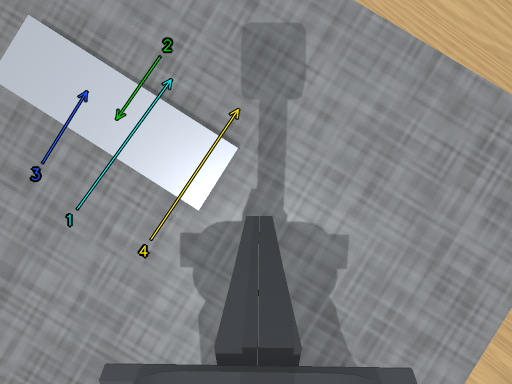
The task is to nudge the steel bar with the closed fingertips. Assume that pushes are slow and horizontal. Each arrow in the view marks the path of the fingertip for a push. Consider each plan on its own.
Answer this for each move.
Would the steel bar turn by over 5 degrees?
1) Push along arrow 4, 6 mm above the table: Yes.
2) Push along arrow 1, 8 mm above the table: Yes.
